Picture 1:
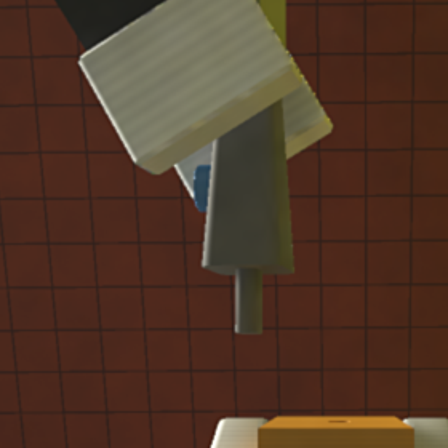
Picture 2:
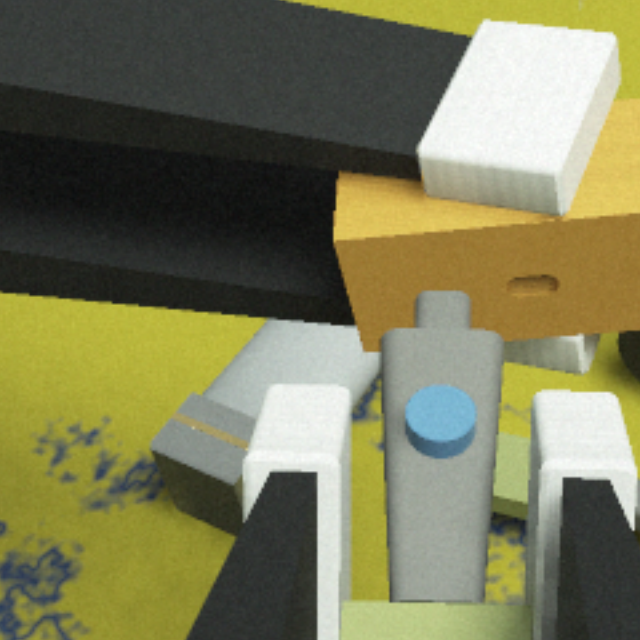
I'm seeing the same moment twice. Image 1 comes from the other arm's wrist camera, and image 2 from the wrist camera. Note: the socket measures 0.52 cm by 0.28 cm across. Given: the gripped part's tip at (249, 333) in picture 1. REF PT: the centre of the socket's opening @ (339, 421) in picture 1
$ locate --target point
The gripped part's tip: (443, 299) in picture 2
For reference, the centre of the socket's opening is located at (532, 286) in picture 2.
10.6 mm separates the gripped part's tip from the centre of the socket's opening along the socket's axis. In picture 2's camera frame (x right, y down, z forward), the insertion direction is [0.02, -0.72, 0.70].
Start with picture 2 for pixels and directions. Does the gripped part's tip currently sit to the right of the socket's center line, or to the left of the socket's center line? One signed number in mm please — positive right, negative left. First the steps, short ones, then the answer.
Leading end at (443, 299), socket at (532, 286)
Gap along the axis ≈ 10.6 mm
Pushed straight in, it lands at (444, 215)
Its miss has a component of 87.1 px left
Scale that way ≈ 10.5 px/mm
Offset = 87.1 / 10.5 = 8.3 mm
=> -8.3
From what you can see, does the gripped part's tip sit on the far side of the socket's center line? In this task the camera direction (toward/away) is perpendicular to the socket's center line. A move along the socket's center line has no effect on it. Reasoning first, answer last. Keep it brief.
Picture 2: leading end at (443, 299), socket at (532, 286)
Picture 1: leading end at (249, 333), socket at (339, 421)
Let g be the gap along the axis, d the offset away from picture 2's camera, and s the offset to the right in picture 2
s ≈ -8.3 mm
In picture 2 it looks 1.0 mm out along the axis: 0.74 g + 0.68 d + 0.02 s = 1.0
In picture 1 it looks -10.7 mm across the axis (right is positive): 0.99 d + 0.12 s = -10.7
Solving: g = 10.6 mm, d = -9.8 mm
=> No
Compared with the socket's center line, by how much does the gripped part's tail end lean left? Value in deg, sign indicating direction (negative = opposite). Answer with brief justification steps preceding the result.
Leading end at (443, 299)
30 mm back along its center line: (437, 592)
If it were straight, that would be at (437, 592)
The difference has a component of 0.0 px right
At about 13.15 px/mm, that's 0.0 / 13.15 = 0.0 mm
Its tail end leans asin(0.0 / 30) = 0° that way
=> 0
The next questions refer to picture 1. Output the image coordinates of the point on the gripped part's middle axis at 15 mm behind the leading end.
(249, 207)
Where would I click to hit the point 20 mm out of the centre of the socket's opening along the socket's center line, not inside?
(339, 261)
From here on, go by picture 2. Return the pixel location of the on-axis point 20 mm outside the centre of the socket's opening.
(537, 451)
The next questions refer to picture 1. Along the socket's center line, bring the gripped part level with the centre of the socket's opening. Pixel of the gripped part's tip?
(248, 423)
